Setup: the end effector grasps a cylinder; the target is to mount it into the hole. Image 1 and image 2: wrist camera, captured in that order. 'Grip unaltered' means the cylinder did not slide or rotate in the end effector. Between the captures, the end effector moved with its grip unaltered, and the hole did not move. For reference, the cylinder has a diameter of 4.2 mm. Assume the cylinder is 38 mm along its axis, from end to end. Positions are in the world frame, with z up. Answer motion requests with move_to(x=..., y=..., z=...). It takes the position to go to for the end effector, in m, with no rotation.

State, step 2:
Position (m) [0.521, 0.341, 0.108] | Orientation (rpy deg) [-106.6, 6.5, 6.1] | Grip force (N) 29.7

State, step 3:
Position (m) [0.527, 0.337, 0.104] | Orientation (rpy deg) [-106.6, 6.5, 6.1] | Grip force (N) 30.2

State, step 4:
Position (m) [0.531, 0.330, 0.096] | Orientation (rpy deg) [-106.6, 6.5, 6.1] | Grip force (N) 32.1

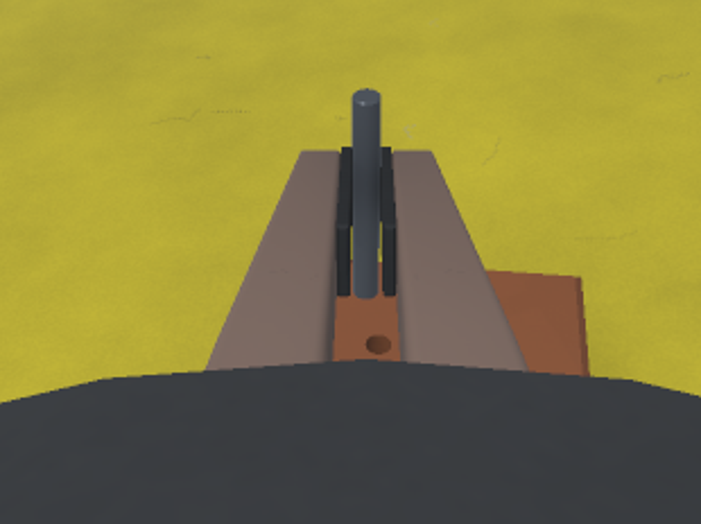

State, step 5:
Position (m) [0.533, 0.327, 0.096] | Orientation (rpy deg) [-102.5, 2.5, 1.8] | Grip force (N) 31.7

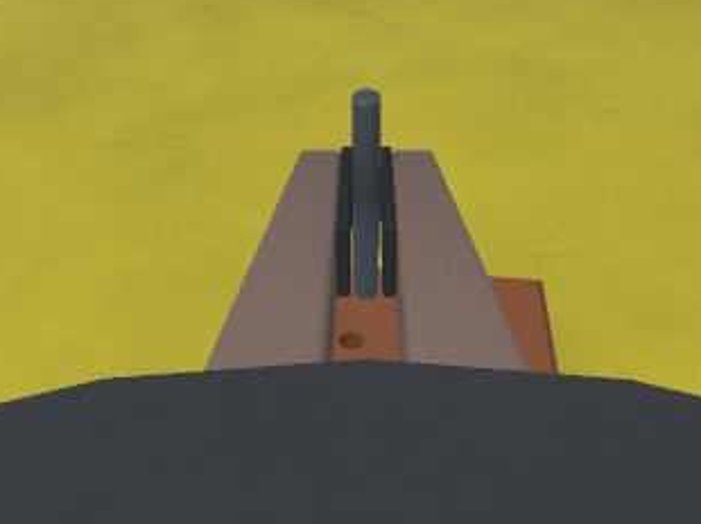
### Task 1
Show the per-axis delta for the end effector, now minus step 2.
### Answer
[0.012, -0.014, -0.012]
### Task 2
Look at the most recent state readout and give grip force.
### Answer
31.7 N
